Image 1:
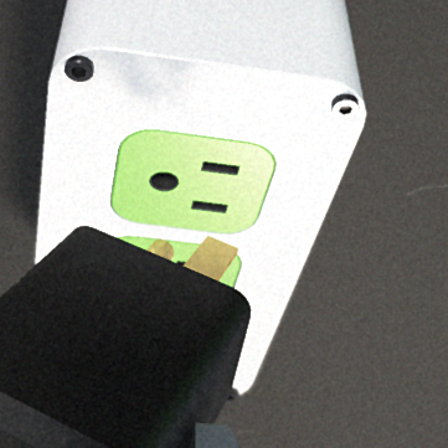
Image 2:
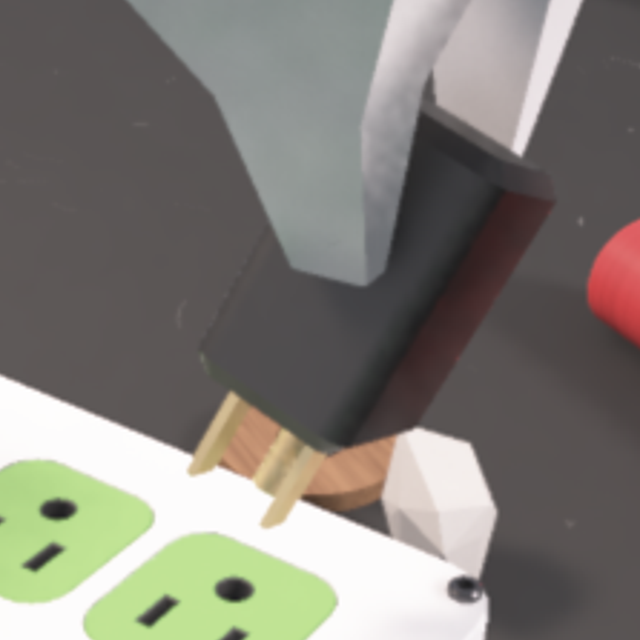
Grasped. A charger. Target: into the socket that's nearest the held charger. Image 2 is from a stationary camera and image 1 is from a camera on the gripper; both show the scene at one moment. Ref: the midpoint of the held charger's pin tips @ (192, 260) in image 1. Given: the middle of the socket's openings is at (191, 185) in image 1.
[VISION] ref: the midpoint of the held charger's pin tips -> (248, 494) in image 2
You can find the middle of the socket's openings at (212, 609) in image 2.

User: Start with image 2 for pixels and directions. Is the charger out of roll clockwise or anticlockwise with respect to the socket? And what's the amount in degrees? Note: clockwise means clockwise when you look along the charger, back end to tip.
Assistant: Anticlockwise, 3°

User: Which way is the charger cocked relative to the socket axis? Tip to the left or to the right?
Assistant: Left

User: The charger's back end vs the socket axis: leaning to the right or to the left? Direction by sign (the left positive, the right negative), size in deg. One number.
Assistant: -27

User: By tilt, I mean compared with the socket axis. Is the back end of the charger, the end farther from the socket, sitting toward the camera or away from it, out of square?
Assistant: Away from it

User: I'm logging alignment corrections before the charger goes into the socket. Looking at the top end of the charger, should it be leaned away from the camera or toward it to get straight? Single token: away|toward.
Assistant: toward

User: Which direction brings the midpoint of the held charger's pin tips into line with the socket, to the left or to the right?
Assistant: Left

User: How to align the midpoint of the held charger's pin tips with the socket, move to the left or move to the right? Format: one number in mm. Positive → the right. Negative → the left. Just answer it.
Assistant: -4.9

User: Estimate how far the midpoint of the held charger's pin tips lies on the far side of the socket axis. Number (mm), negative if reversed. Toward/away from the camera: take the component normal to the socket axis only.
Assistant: -3.0

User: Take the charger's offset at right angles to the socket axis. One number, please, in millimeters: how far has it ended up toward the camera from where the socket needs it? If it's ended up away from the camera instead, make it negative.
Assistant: +3.0 mm
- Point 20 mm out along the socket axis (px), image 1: (188, 262)
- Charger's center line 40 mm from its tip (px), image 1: (82, 400)
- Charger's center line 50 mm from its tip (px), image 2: (434, 182)
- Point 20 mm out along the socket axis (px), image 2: (214, 502)
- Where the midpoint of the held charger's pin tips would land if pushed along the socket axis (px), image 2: (244, 623)
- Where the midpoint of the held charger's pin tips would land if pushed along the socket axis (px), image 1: (194, 167)
